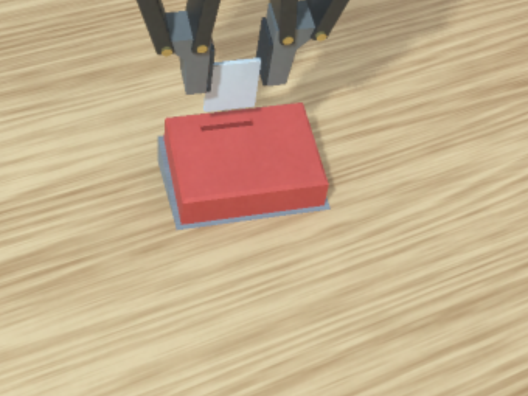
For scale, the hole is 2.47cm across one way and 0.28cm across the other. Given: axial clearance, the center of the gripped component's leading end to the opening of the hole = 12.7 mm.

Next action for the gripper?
It's lined up and straight, so guide it straight in.
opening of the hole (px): (227, 125)
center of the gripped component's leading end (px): (229, 107)
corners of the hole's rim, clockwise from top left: (200, 125), (251, 119), (253, 124), (202, 130)
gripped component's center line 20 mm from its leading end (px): (232, 79)
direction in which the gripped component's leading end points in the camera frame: [-0.11, 0.72, 0.68]
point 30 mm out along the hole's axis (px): (231, 83)
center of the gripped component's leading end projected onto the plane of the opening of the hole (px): (227, 125)
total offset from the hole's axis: 0.0 mm
